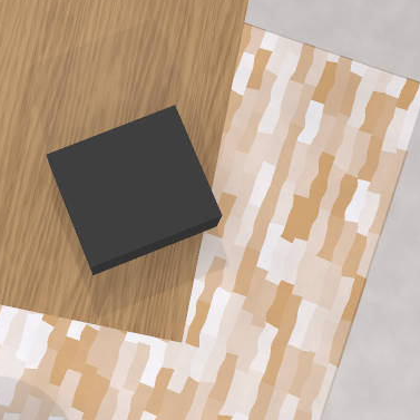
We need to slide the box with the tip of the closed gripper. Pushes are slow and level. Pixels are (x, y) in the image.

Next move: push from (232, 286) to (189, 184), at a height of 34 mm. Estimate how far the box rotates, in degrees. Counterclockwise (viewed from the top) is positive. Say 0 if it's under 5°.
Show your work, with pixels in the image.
In the image, it goes mostly up.
The center of mass is at (133, 191). Projected to the push's height, it's at (133, 186).
The push's line passes right of the center of mass.
Pushing up, right of the center of mass, turns it counterclockwise.
Answer: 23
